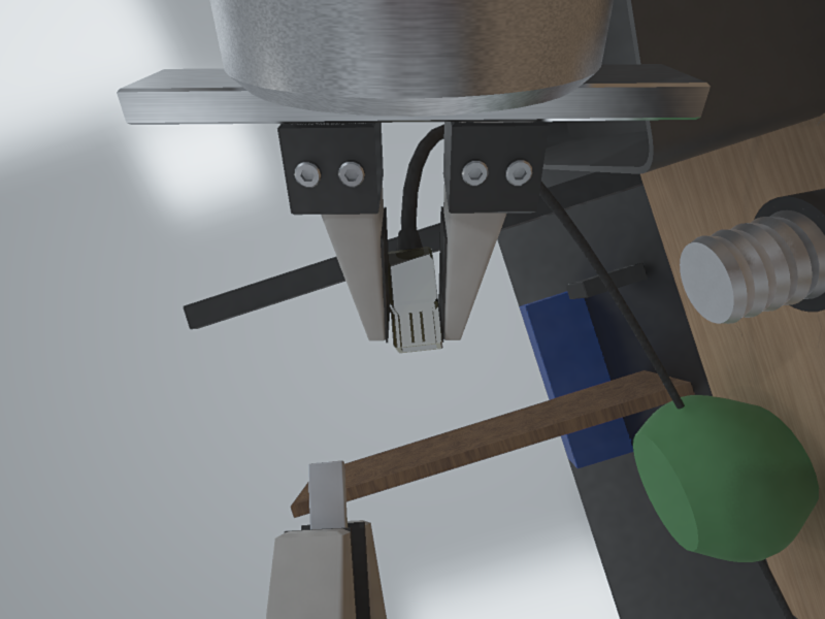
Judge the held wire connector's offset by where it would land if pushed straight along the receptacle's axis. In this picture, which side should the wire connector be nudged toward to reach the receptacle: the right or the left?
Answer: It should be nudged toward the right.

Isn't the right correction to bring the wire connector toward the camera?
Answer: Yes
